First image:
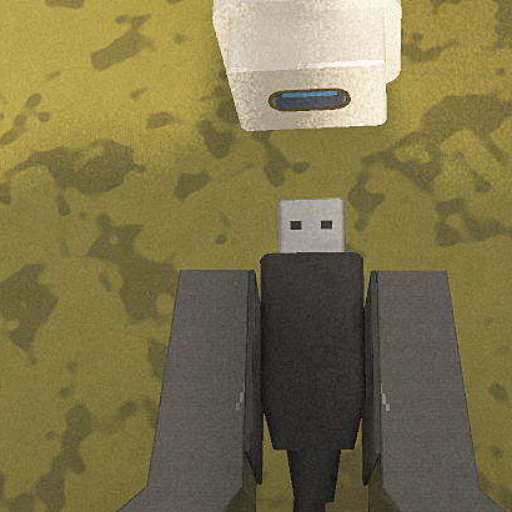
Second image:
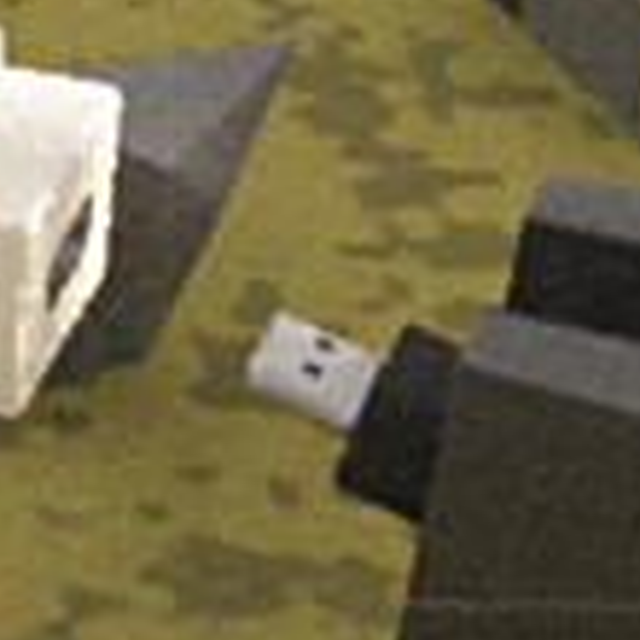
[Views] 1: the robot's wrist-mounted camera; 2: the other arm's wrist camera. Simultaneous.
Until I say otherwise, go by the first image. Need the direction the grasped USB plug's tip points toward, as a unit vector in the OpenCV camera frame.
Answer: [-0.01, -0.99, 0.13]

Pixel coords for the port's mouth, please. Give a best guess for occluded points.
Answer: x=309, y=99

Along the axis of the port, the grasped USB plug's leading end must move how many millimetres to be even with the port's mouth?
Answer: 11.8 mm

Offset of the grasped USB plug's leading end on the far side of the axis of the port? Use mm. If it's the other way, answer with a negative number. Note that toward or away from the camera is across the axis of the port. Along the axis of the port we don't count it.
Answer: 3.9

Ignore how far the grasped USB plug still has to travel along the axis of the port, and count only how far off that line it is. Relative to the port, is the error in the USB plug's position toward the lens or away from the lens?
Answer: Away from the lens

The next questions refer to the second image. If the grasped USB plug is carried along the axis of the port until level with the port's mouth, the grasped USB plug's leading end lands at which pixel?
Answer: x=64, y=311

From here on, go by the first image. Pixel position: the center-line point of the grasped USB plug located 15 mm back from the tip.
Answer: x=312, y=323

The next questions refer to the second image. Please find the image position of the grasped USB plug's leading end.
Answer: x=258, y=350

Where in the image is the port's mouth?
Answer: x=70, y=252

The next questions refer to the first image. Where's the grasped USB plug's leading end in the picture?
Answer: x=310, y=200

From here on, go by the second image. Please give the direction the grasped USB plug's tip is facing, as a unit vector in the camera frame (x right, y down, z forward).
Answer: [-0.90, -0.43, 0.07]

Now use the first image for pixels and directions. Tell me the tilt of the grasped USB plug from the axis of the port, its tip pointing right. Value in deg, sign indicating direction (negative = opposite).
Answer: -1

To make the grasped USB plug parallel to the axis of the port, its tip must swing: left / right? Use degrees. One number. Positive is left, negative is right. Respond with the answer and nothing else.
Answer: -1

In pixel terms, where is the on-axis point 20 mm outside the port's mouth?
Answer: x=308, y=247

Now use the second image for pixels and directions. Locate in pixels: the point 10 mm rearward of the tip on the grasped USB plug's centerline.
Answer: x=414, y=423

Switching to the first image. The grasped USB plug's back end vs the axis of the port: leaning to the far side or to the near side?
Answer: far side

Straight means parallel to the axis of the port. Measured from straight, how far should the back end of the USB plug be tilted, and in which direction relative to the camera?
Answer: 15°, toward the camera

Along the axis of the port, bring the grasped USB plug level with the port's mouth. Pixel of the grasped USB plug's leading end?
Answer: x=311, y=118

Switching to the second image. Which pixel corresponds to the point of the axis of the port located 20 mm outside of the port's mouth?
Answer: x=406, y=317

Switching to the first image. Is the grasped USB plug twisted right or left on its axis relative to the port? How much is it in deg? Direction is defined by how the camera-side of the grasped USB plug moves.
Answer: right, 5°
